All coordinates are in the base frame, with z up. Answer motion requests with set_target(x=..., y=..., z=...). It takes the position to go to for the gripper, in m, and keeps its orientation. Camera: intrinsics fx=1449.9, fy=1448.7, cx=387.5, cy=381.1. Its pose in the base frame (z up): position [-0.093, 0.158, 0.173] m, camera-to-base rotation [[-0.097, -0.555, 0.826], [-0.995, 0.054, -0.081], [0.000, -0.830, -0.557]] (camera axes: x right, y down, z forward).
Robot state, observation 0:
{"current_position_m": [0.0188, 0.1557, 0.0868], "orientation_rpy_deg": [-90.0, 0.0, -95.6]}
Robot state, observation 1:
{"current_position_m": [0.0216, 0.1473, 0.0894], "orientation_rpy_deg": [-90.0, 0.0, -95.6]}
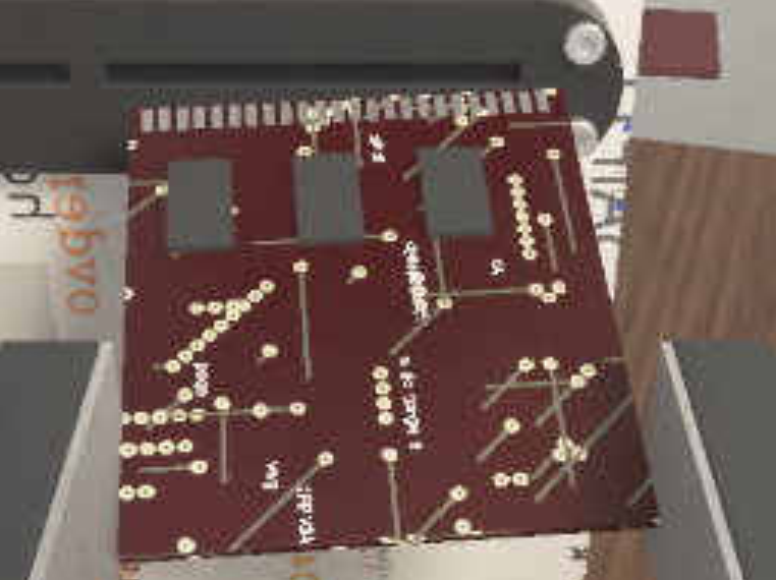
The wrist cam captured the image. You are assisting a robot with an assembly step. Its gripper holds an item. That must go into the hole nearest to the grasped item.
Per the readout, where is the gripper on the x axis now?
0.0216 m
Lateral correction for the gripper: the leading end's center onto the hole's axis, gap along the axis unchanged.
set_target(x=0.0221, y=0.1521, z=0.0879)
